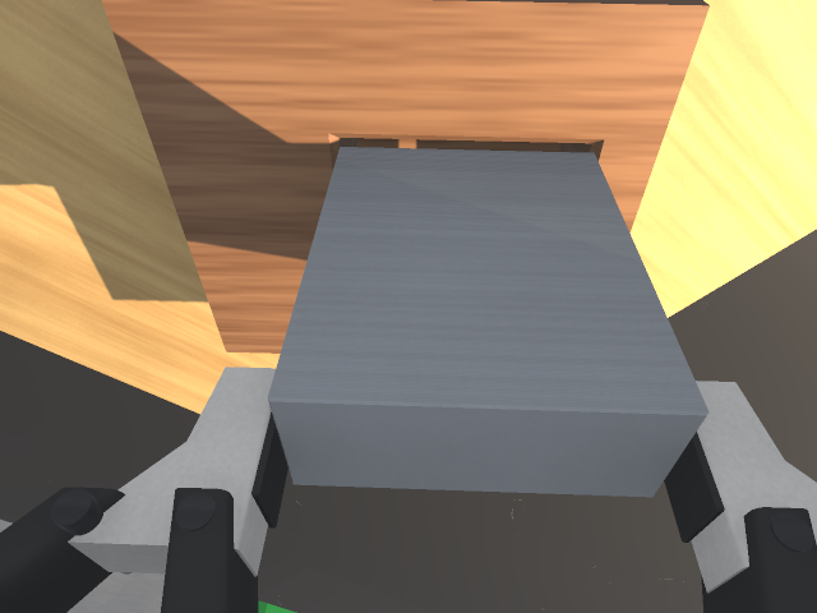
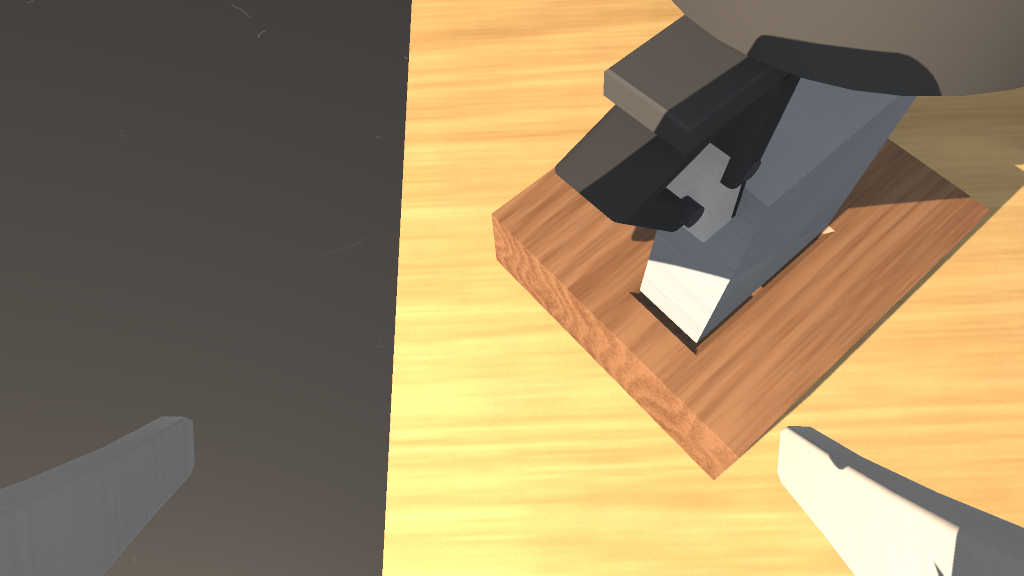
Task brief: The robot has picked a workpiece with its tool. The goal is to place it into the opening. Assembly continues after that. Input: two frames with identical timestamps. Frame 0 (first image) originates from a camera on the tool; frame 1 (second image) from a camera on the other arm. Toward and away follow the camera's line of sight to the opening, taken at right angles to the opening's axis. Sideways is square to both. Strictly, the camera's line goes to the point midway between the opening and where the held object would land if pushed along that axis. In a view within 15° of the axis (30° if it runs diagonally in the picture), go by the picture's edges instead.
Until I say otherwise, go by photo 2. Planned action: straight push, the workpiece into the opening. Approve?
Yes. It's lined up and straight, so slide it straight in.
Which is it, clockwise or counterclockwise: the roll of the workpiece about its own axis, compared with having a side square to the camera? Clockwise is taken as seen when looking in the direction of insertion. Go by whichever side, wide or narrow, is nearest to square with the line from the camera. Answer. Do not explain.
clockwise
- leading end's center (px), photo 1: [463, 192]
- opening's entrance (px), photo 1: [461, 189]
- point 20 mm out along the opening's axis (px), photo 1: [464, 237]
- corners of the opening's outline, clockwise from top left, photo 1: [337, 141], [593, 147], [571, 232], [346, 226]
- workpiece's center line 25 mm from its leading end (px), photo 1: [466, 255]
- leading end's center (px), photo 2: [733, 259]
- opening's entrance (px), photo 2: [733, 260]
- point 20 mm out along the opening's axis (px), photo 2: [750, 226]
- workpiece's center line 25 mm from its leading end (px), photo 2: [756, 215]
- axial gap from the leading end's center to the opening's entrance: 1.4 mm
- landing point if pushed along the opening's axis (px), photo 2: [732, 261]
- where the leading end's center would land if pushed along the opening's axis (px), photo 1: [462, 189]
